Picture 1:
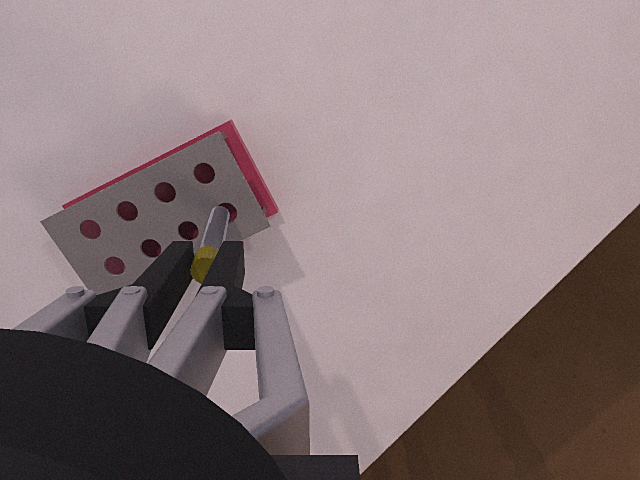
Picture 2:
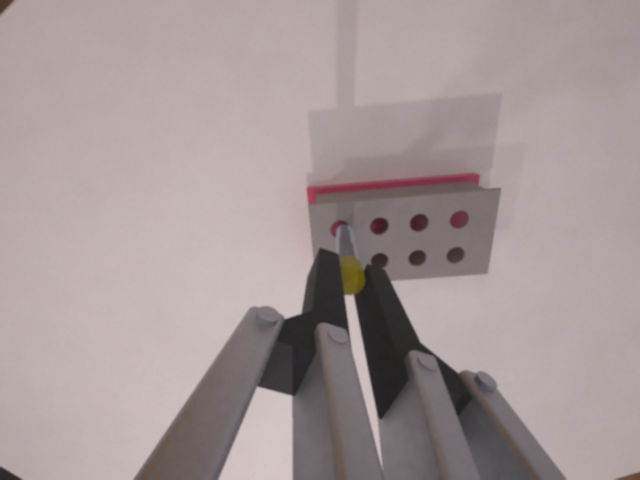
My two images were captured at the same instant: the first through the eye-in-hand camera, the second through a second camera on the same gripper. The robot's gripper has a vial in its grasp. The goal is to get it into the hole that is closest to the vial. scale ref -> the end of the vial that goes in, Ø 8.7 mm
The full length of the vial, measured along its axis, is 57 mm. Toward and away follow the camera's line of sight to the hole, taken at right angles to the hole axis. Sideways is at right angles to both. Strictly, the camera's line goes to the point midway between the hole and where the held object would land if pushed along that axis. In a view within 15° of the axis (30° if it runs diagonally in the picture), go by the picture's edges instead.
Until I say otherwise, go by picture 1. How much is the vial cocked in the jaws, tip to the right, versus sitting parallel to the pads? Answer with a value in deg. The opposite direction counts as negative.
-5
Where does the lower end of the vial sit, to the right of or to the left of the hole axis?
Left
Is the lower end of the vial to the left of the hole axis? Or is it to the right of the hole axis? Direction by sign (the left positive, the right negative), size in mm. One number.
2.1
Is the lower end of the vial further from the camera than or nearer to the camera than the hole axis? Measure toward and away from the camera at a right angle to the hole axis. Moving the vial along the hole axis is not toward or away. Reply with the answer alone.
Further
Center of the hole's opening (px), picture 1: [226, 213]
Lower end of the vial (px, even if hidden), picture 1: [220, 214]
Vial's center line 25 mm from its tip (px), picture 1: [214, 235]
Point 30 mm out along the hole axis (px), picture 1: [213, 234]
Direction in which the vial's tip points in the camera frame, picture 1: [-0.09, -0.40, 0.91]
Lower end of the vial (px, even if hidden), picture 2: [344, 232]
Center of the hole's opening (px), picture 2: [340, 229]
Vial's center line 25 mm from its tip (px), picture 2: [346, 248]
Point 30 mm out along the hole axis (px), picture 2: [344, 255]
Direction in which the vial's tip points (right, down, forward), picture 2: [0.06, -0.32, 0.95]
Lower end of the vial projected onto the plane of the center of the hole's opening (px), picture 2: [344, 231]
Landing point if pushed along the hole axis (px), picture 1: [220, 213]
